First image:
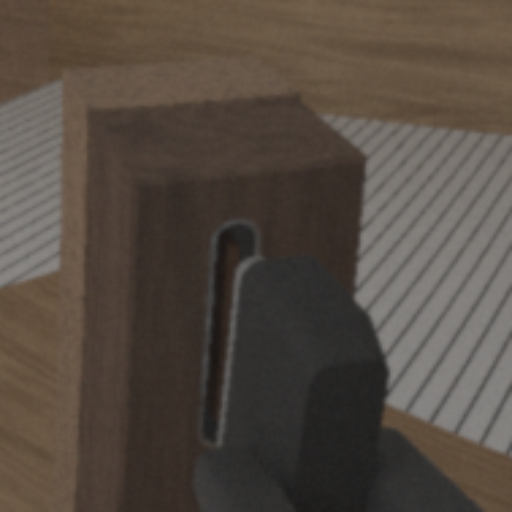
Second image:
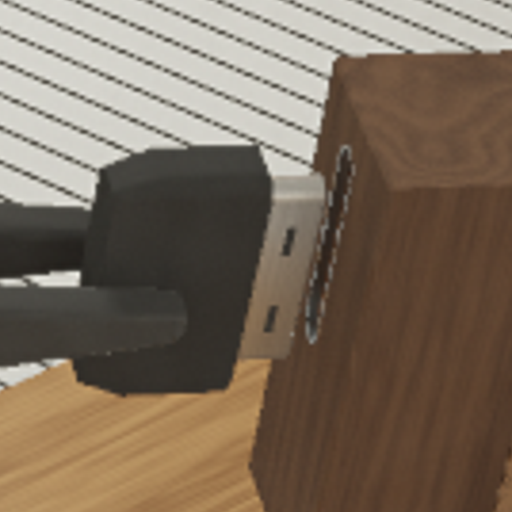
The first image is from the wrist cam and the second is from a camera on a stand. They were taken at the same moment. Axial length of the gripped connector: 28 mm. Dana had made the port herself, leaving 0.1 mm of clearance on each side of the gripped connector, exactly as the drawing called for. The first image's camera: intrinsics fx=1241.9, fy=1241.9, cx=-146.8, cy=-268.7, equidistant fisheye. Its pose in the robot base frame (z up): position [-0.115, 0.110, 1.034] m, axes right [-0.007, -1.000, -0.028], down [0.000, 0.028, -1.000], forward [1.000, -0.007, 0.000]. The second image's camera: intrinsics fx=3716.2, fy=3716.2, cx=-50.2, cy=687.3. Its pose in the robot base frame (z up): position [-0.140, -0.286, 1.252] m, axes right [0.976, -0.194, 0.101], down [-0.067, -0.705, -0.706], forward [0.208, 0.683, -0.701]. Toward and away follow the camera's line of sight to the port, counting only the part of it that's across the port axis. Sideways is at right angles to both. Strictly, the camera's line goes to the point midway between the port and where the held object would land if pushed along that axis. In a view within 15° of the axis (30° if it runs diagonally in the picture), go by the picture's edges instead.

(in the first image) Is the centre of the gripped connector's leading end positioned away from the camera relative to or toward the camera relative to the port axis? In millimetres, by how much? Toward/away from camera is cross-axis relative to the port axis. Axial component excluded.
away, 3 mm
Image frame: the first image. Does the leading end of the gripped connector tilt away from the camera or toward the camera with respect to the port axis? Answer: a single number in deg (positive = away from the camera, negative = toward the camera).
0
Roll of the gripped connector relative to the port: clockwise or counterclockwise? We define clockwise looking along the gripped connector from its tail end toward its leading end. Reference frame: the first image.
clockwise
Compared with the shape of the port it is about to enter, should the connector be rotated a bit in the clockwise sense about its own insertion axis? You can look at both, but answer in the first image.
No
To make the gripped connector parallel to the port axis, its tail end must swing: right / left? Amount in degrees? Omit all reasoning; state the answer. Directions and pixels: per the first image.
left, 1°
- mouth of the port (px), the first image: (229, 338)
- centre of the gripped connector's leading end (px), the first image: (243, 370)
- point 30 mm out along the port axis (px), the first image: (314, 477)
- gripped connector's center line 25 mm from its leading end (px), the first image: (318, 485)
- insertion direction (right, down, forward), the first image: [0.00, 0.00, 1.00]
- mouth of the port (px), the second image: (328, 245)
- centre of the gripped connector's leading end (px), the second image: (303, 268)
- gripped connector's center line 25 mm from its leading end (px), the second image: (115, 275)
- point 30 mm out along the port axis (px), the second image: (101, 254)
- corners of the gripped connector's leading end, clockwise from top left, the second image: (319, 169), (329, 191), (287, 363), (279, 340)
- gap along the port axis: 3 mm
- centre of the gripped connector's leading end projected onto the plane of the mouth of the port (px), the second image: (327, 267)
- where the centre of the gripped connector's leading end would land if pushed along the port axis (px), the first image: (235, 357)
